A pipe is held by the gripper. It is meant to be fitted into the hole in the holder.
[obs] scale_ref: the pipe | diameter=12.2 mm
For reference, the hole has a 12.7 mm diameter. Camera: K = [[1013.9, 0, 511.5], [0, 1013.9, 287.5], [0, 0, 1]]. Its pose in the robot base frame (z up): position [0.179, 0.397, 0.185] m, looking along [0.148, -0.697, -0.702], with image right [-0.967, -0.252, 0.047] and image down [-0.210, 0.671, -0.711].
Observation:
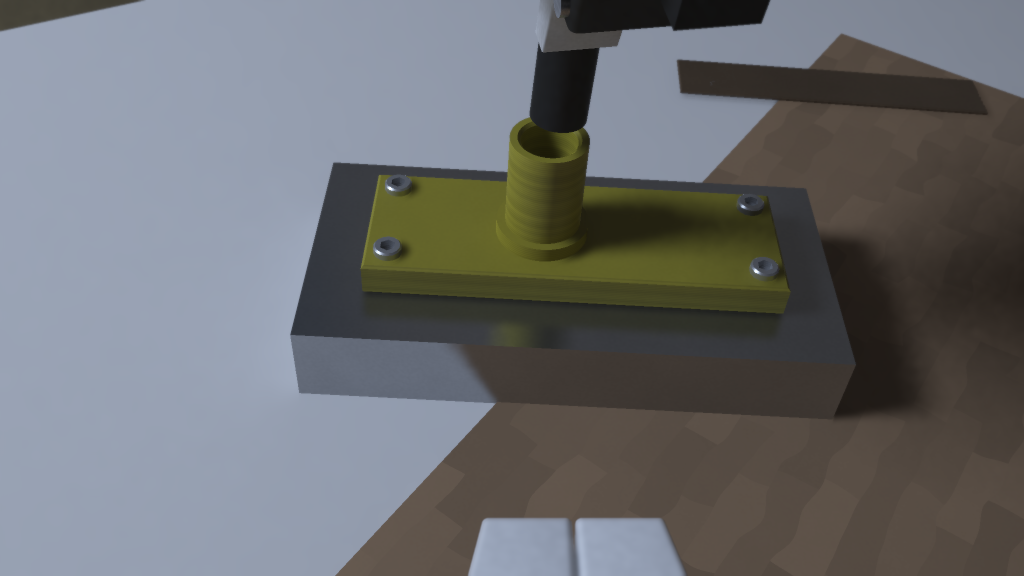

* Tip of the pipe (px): [558, 115]
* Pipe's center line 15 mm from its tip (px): [567, 53]
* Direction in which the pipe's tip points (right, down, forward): [-0.09, 0.72, 0.69]
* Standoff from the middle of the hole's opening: 8.0 mm
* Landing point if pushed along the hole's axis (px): [555, 146]
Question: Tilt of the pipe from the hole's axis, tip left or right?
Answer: Left
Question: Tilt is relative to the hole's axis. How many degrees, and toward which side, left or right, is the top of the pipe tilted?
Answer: 3 degrees, right
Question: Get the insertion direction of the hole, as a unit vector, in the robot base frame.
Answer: [0.00, 0.00, -1.00]
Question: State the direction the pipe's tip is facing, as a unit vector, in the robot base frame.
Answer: [0.04, 0.02, -1.00]
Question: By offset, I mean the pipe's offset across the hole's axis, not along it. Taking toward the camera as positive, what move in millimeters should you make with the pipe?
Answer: -2.9 mm
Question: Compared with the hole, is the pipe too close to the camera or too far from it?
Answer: Too close
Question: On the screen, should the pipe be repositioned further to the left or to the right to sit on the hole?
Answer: It should be repositioned further to the left.
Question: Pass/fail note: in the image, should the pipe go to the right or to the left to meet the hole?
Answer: To the left
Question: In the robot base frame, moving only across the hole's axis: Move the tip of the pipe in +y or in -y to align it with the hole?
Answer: -y
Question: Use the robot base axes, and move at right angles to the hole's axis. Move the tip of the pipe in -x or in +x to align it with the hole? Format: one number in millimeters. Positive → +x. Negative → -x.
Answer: 1.8
